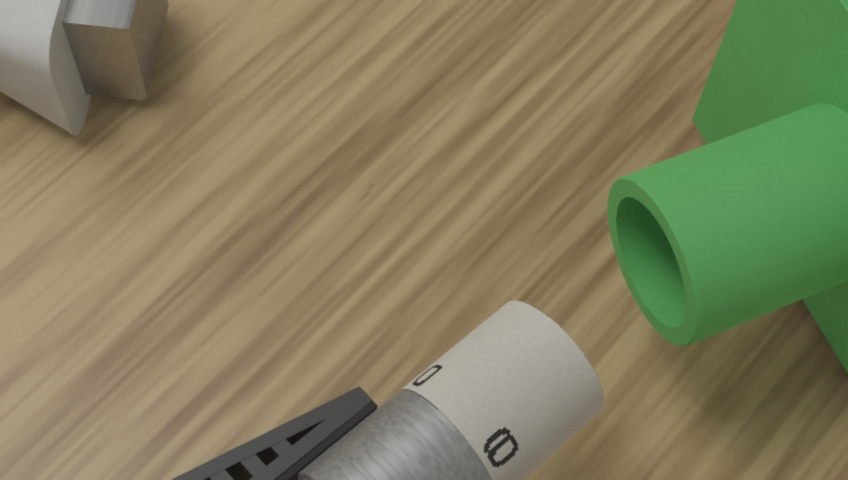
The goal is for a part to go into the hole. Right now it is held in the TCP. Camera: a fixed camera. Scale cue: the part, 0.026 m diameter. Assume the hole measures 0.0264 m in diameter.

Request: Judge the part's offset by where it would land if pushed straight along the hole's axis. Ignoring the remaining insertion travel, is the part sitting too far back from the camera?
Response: No.

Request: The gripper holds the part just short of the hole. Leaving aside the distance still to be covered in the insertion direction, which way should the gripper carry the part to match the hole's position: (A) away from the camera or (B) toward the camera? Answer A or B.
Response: A

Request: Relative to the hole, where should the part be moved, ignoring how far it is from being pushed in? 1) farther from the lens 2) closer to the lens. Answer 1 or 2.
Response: 1

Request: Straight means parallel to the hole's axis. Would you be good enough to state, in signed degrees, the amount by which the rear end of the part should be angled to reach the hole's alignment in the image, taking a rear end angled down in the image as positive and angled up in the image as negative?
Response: -17°

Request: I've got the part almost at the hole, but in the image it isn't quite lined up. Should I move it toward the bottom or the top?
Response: top

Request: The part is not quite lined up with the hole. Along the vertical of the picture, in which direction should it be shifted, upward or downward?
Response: Upward

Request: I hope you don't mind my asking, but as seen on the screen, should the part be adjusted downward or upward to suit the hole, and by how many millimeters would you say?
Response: Upward, 10 mm

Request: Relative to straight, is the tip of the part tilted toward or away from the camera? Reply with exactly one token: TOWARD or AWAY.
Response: AWAY
